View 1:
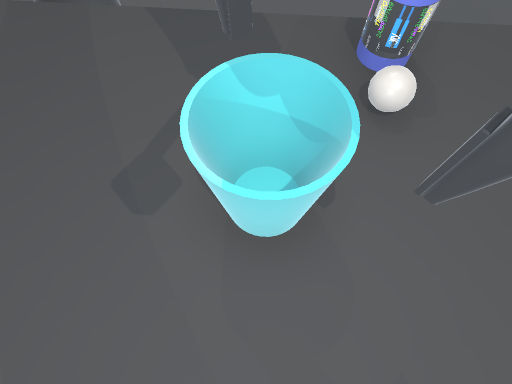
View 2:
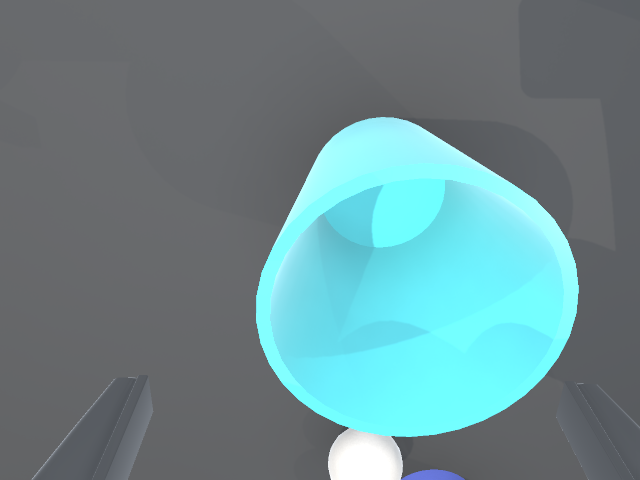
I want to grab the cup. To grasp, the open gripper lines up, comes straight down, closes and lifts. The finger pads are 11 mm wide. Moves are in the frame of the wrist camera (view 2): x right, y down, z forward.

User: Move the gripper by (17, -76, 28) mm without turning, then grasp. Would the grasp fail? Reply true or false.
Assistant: true

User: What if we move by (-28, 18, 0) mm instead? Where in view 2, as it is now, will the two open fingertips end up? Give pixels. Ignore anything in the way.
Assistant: (32, 468) and (441, 473)

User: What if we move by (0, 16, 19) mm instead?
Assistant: (171, 434) and (530, 439)
